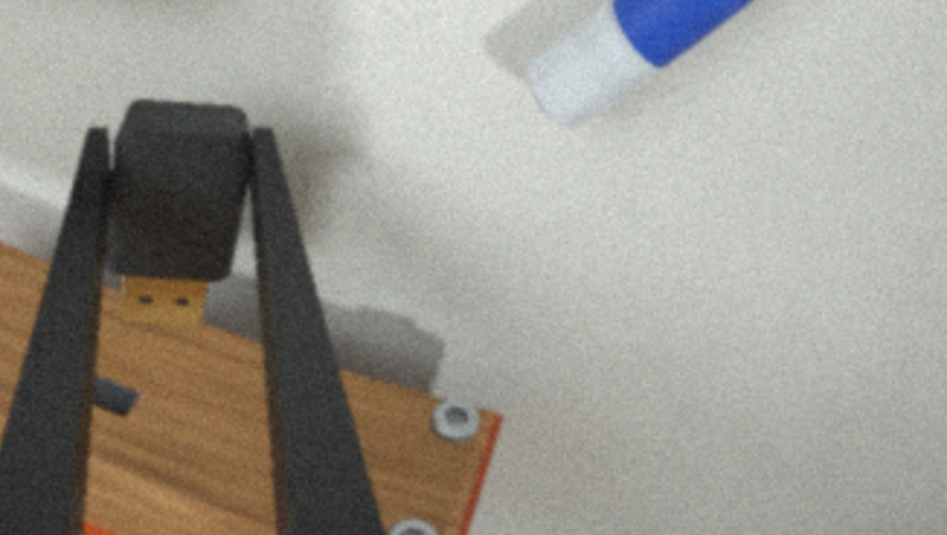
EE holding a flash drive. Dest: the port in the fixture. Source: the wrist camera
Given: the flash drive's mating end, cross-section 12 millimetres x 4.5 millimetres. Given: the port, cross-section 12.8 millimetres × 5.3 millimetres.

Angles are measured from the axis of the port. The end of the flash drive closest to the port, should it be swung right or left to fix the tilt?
It should be swung right.
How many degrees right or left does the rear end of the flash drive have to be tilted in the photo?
3.2° left.
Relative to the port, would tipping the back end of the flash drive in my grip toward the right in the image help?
No
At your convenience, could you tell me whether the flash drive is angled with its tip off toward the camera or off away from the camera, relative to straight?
Away
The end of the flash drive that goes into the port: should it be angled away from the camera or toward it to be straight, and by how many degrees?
Toward the camera, 1.9°
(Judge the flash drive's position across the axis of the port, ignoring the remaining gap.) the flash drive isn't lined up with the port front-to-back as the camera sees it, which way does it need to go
forward, toward the camera
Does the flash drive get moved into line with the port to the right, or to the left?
left
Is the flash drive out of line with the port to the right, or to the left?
right
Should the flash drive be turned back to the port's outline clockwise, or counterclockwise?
clockwise
